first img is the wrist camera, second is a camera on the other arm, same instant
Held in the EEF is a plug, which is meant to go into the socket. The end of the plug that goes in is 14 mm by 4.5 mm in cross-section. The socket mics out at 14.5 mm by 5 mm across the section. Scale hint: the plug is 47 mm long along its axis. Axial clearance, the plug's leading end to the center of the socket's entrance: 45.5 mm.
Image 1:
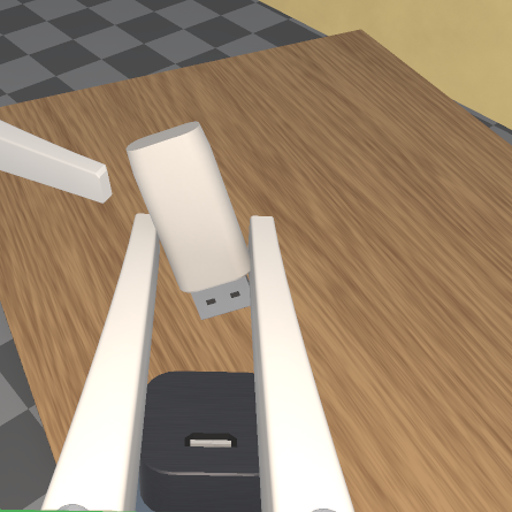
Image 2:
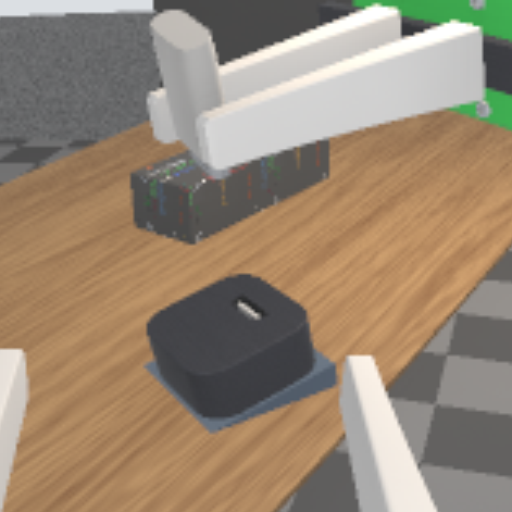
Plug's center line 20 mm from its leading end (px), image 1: (201, 238)
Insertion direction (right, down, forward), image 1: [-0.02, 0.87, 0.49]
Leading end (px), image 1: (228, 308)
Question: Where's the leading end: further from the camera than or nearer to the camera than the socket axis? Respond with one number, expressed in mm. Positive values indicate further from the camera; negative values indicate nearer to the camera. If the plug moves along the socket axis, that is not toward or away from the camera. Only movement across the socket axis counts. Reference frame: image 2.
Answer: 3.2
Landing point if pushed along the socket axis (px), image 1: (223, 440)
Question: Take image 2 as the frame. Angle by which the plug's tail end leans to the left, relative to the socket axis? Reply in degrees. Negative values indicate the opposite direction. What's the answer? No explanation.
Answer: -1
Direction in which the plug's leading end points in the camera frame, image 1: [0.33, 0.88, 0.34]
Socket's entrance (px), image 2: (248, 307)
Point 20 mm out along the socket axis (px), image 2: (234, 249)
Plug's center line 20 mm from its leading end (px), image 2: (197, 111)
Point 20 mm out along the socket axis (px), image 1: (212, 385)
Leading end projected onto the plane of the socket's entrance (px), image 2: (242, 303)
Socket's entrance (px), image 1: (210, 439)
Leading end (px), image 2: (209, 165)
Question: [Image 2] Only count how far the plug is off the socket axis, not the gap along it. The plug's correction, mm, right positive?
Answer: 1.2 mm
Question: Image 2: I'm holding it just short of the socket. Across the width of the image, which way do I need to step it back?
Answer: To the right.
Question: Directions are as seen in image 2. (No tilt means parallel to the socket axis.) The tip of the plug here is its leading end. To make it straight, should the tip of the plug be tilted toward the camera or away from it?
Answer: The tip should be tilted 22° toward the camera.
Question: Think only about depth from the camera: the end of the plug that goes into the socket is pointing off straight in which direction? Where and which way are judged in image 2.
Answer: Away from the camera
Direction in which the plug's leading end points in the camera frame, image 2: [0.16, 0.53, 0.83]
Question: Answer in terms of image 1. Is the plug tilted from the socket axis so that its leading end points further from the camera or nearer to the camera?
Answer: Nearer
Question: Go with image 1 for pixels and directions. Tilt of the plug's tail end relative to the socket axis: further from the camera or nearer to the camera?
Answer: Further
